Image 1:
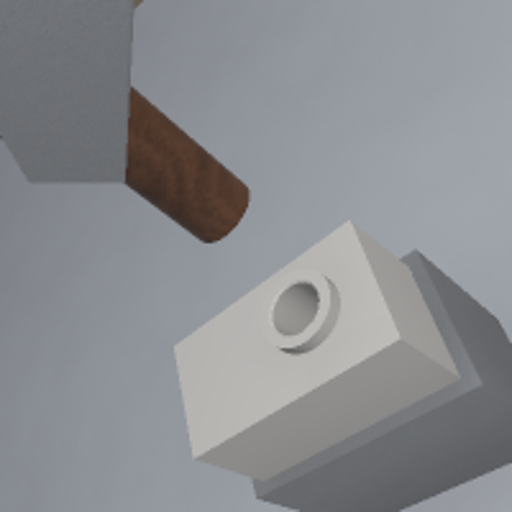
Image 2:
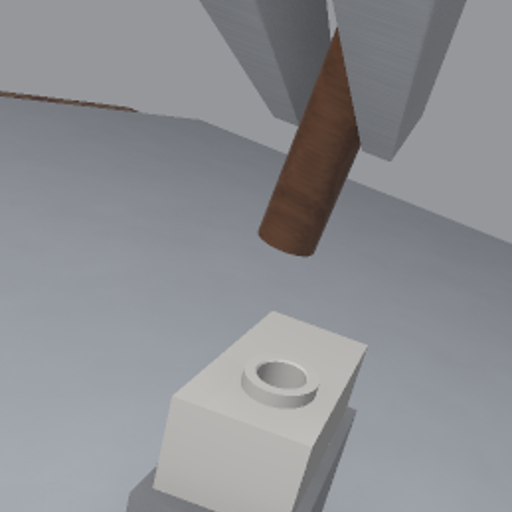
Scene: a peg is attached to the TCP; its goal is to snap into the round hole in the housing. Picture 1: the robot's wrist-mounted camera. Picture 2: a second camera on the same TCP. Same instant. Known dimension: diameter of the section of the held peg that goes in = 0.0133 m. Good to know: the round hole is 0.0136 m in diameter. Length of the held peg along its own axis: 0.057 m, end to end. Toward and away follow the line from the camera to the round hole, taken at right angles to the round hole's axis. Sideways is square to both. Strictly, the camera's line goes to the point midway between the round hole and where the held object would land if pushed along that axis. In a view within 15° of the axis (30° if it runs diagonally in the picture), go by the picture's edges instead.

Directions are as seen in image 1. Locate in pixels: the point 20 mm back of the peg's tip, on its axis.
[144, 149]
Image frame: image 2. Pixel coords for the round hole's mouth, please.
[282, 373]
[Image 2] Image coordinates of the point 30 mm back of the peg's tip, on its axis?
[337, 118]
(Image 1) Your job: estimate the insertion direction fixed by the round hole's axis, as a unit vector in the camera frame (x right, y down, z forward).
[0.70, 0.34, 0.62]
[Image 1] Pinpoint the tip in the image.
[222, 212]
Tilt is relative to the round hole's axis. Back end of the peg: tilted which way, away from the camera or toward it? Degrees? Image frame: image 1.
Away from the camera, 5.9°
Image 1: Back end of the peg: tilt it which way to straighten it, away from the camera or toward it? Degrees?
Toward the camera, 5.9°
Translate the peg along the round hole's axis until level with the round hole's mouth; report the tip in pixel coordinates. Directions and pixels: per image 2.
[247, 390]
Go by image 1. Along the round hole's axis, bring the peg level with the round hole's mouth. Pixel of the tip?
[342, 293]
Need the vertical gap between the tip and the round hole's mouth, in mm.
40.8 mm
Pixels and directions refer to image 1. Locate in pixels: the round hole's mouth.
[293, 308]
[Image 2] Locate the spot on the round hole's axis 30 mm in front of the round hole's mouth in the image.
[310, 275]
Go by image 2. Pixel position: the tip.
[286, 241]
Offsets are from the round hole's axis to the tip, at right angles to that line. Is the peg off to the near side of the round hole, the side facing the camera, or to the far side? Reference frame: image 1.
near
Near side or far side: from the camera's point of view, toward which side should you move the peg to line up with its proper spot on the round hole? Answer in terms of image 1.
Far side
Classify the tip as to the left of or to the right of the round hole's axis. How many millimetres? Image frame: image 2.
left, 7.6 mm
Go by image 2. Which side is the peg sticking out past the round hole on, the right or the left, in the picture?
left
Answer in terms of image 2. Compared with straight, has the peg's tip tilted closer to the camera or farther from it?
Farther from the camera.
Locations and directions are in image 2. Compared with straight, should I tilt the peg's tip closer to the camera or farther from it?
Closer to the camera.
